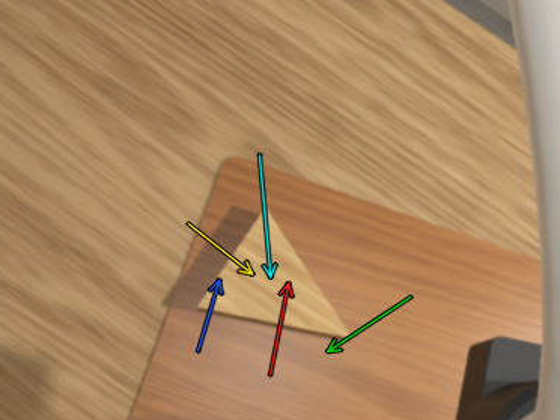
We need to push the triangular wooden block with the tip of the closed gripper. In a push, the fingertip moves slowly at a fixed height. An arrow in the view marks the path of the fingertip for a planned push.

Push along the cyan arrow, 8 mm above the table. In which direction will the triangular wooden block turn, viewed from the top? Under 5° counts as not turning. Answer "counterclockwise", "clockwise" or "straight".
straight
